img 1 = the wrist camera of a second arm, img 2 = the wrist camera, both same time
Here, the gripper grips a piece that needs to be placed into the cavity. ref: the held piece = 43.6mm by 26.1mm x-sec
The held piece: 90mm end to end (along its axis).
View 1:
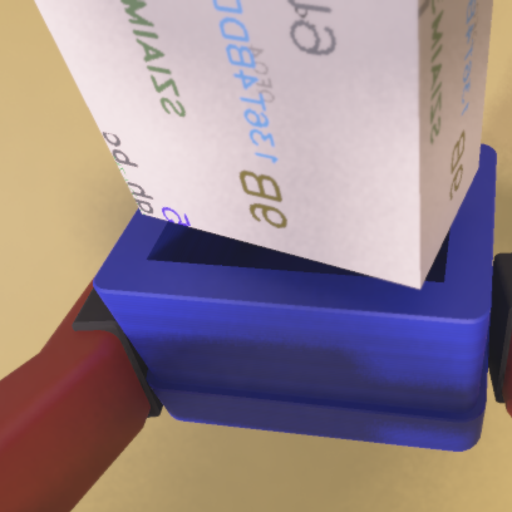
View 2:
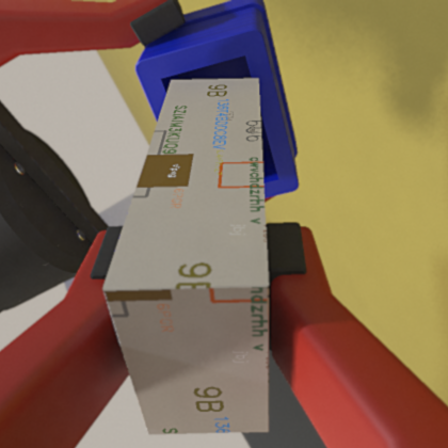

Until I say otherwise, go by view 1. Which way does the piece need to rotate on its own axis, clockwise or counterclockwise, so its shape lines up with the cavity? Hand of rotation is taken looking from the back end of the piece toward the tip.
counterclockwise
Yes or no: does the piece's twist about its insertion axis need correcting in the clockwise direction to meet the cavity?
No
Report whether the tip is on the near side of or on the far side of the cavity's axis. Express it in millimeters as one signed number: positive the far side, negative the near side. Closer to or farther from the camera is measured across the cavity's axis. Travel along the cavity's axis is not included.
-2.2
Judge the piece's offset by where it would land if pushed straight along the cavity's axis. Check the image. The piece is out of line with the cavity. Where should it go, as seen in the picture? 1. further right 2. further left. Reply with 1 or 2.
2
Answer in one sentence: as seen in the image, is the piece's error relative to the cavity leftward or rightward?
Its error is rightward.
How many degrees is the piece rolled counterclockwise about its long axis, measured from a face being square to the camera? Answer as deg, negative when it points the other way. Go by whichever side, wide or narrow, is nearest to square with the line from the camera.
-34
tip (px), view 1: [313, 191]
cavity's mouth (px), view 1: [311, 208]
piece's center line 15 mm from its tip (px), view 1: [296, 101]
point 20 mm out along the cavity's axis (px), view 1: [288, 93]
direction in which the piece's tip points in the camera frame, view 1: [0.04, 0.64, 0.77]
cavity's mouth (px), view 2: [224, 132]
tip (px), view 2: [219, 145]
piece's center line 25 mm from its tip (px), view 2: [216, 186]
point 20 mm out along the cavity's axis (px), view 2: [221, 162]
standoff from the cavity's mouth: 5.1 mm
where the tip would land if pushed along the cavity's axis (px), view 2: [220, 138]
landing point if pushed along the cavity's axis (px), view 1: [318, 216]
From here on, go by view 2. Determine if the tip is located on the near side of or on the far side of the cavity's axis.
far side
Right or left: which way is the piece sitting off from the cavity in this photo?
left
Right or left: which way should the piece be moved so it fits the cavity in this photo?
right
